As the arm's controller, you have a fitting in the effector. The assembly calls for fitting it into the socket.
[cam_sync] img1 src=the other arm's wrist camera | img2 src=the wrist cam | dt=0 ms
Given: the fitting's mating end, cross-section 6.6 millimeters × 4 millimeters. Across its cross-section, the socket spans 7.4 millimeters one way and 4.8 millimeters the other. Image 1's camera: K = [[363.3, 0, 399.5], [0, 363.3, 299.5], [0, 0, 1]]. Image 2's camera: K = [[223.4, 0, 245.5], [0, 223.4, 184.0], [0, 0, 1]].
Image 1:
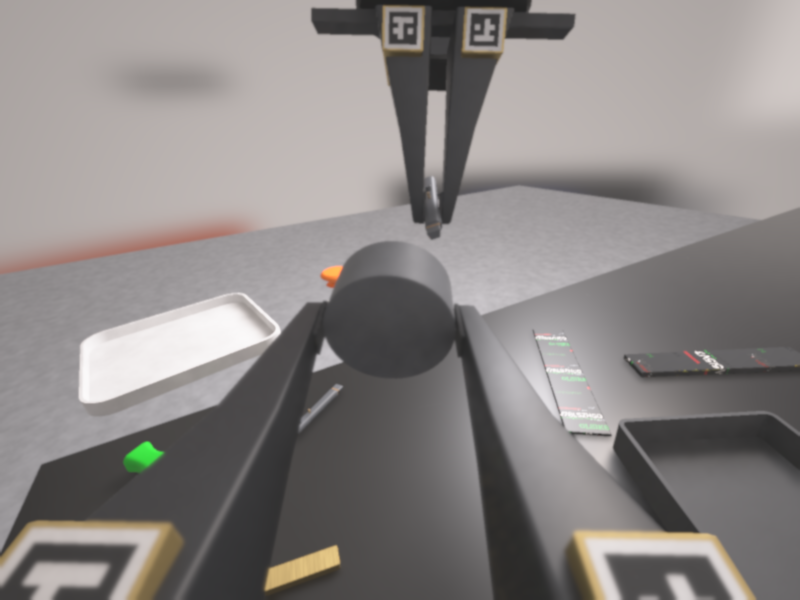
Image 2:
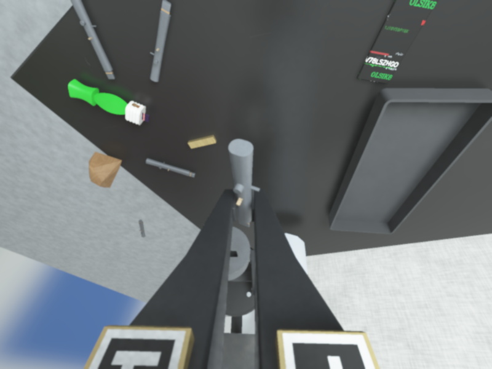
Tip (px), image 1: (434, 235)
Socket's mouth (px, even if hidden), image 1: (413, 284)
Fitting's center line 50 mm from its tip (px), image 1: (430, 193)
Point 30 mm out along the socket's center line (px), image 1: (415, 244)
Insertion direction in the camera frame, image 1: [-0.06, 0.57, -0.82]
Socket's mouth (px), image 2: (233, 253)
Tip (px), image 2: (245, 222)
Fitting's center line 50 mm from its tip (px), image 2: (242, 177)
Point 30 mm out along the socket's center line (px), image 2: (231, 240)
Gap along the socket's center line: 49.5 mm
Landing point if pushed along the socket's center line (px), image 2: (244, 248)
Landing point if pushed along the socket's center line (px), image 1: (437, 297)

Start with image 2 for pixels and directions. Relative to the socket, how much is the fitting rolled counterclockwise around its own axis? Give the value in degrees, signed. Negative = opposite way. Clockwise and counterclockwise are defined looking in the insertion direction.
-21

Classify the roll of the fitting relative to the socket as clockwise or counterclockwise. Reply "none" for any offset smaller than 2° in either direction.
Clockwise

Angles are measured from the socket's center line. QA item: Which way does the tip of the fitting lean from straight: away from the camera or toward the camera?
The tip leans 3° away from the camera.

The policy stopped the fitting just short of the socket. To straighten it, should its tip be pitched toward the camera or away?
Its tip should be pitched toward the camera.

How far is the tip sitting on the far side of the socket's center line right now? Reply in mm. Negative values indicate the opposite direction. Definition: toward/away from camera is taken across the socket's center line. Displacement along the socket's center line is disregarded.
4.0

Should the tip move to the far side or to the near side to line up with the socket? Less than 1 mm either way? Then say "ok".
Near side

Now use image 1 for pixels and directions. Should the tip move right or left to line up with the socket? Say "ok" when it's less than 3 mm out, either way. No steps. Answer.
Left

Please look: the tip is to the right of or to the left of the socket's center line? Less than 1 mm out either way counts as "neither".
Right
